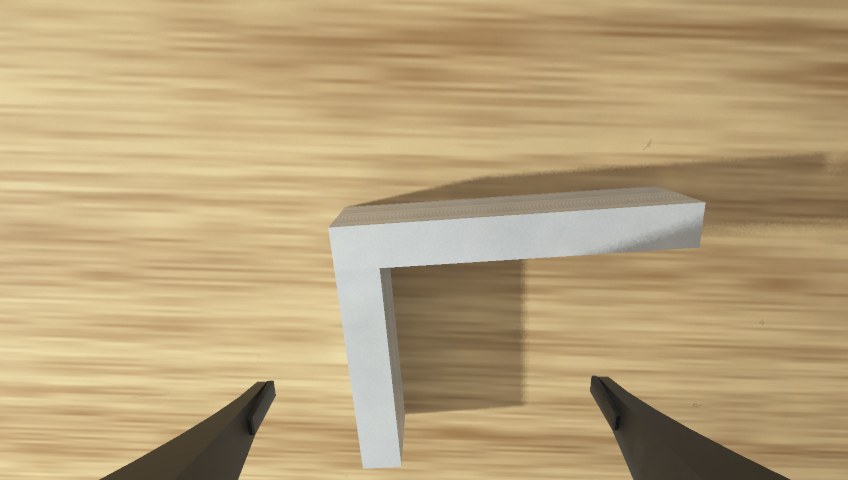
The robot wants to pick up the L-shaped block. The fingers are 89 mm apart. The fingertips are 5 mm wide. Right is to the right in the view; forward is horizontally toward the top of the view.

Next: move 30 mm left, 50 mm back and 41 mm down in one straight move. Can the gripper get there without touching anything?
Yes.

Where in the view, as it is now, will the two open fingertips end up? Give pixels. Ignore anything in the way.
(249, 426) and (465, 424)

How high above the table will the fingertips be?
33 mm

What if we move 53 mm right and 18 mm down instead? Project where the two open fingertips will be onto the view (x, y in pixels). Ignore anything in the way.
(456, 352) and (733, 348)

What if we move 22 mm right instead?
(351, 387) and (667, 383)
